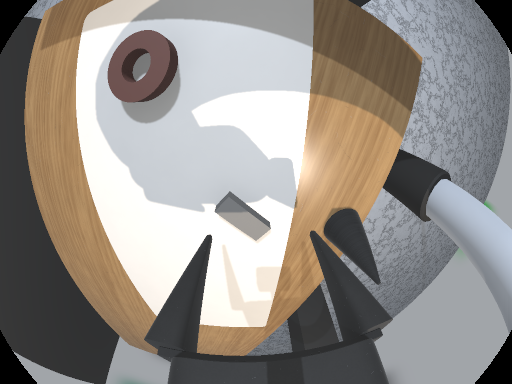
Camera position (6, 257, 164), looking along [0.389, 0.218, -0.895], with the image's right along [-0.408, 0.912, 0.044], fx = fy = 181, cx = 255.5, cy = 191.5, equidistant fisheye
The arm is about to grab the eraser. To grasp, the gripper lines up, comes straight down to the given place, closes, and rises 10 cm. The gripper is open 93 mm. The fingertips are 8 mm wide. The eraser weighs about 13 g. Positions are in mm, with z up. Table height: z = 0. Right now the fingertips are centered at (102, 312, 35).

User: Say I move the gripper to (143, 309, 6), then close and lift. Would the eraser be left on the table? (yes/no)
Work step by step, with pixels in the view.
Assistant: Open fingertips: (204, 244) and (282, 242)
Their height above the table: 6 mm
Way in: clear.
Between the pads: nothing. They close 7 mm to the side of it.
Answer: yes
